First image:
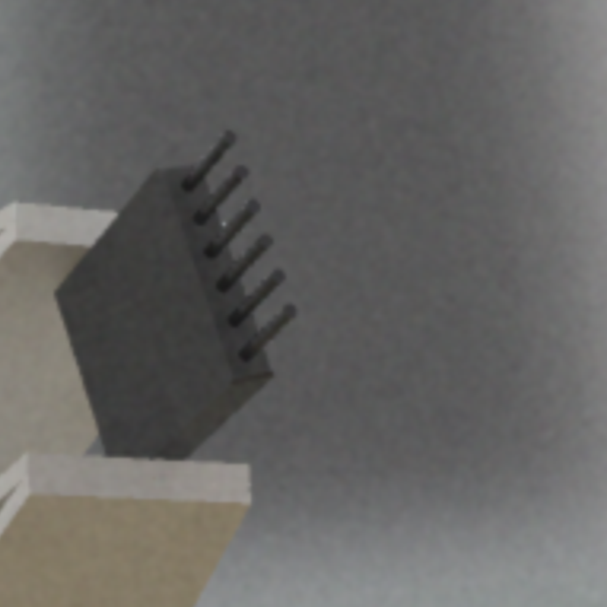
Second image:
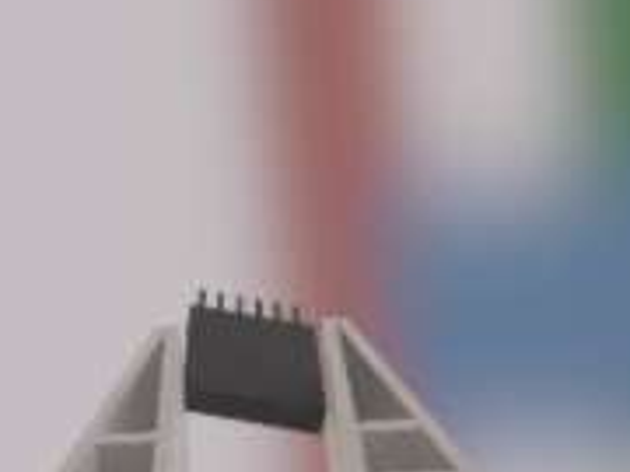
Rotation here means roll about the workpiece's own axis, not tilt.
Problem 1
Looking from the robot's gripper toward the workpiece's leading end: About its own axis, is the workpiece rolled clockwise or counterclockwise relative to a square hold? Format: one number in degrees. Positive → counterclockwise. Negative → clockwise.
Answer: -15
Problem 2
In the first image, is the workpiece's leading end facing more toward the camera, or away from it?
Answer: Toward
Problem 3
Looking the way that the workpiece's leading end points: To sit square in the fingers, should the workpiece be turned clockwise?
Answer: No
